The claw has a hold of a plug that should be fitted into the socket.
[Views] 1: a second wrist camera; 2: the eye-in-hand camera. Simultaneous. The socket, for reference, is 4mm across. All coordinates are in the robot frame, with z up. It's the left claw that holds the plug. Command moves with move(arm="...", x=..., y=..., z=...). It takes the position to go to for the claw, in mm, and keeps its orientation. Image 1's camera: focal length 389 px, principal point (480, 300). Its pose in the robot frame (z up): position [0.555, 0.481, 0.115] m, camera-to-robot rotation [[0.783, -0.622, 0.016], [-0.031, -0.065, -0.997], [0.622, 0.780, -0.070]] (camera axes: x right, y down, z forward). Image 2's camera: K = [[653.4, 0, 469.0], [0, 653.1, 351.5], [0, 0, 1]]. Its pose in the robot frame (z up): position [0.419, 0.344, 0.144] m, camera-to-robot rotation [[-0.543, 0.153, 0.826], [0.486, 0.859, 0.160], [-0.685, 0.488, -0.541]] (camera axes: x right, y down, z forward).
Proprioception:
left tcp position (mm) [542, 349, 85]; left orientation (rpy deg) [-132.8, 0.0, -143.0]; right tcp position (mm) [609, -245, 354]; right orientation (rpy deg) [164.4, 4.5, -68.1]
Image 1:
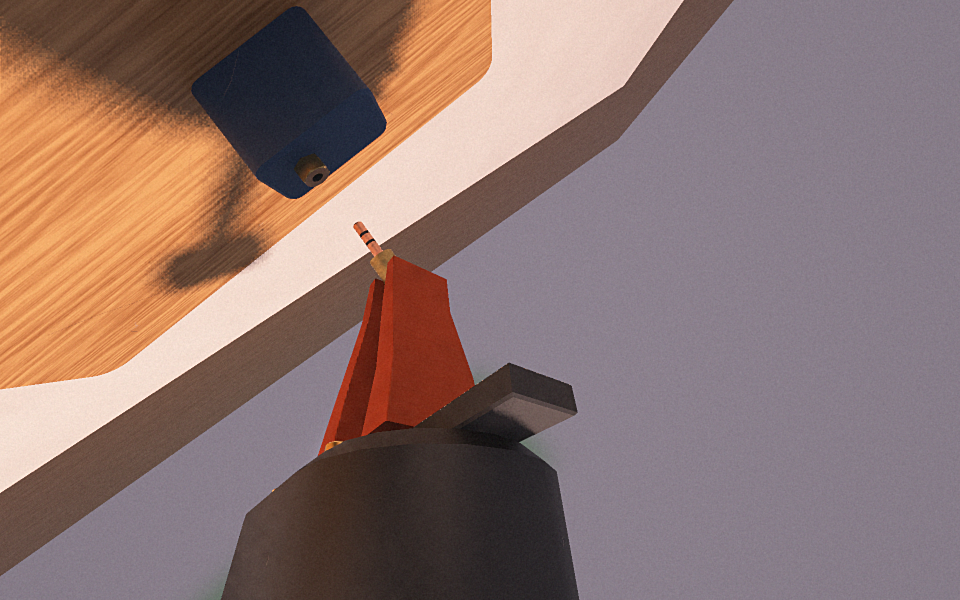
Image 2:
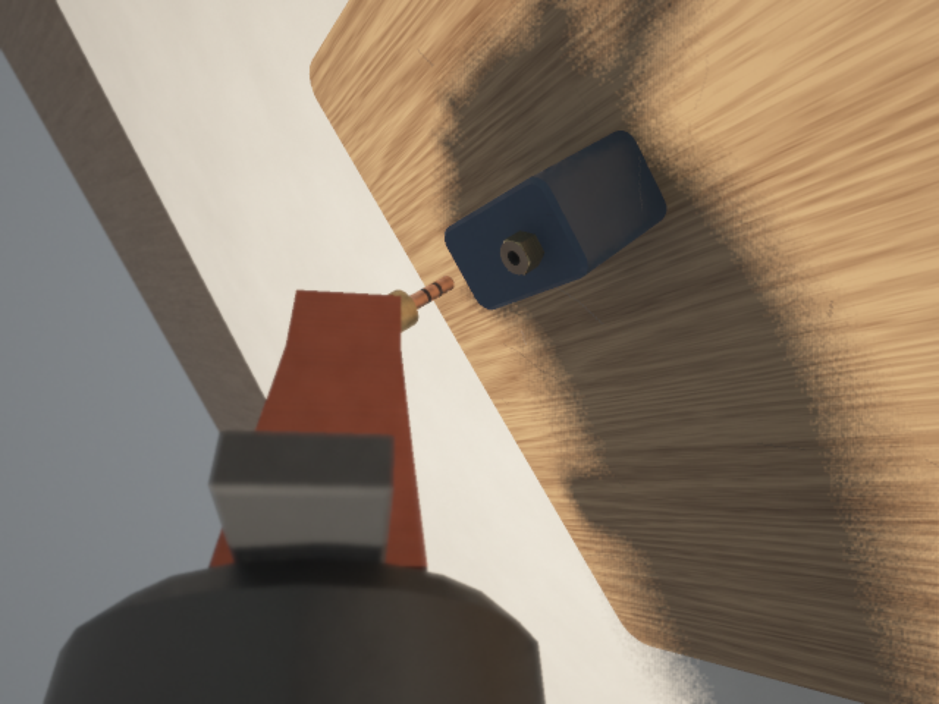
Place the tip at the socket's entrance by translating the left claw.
move(arm="left", x=542, y=352, z=65)

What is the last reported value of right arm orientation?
[164.4, 4.5, -68.1]
